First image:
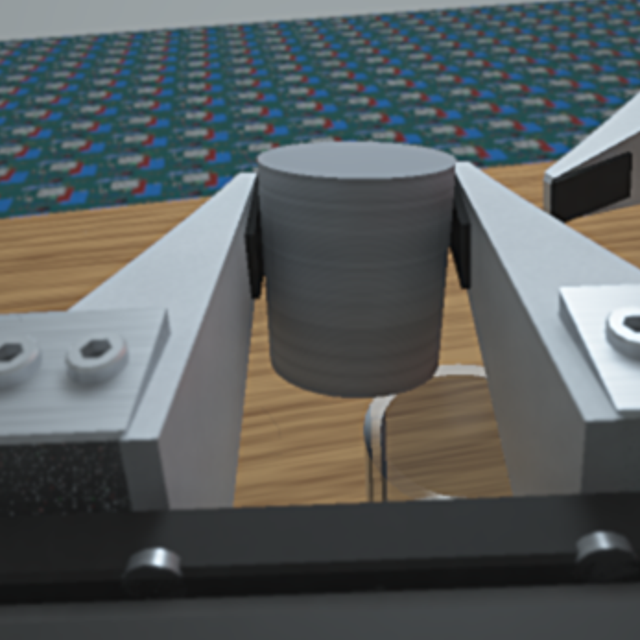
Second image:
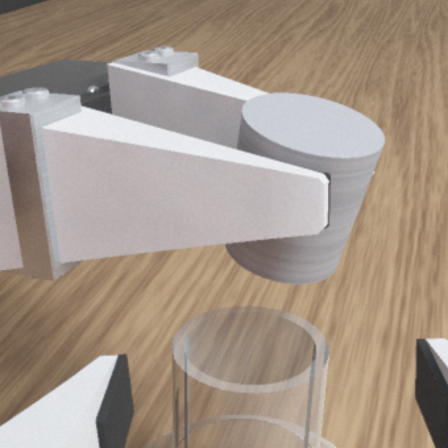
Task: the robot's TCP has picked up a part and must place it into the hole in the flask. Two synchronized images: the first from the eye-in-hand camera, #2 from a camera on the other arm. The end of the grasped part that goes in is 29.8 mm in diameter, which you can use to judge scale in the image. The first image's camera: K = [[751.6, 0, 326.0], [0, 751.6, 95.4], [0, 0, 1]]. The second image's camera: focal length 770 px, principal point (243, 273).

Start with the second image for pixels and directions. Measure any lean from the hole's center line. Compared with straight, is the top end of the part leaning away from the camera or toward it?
Toward

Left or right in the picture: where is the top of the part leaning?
Right

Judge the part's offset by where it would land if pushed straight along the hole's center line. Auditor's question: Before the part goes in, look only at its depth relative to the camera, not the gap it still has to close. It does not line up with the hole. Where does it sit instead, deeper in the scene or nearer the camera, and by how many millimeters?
Deeper in the scene, 18.2 mm

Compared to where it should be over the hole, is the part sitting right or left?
right

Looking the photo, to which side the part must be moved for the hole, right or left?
Left
